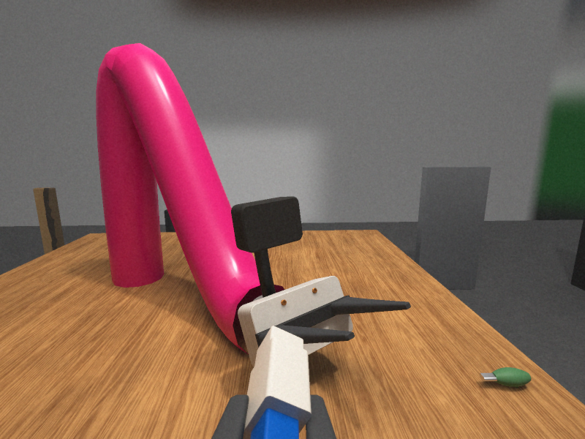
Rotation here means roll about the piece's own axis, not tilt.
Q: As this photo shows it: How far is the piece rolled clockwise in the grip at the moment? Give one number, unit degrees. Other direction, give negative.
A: 28
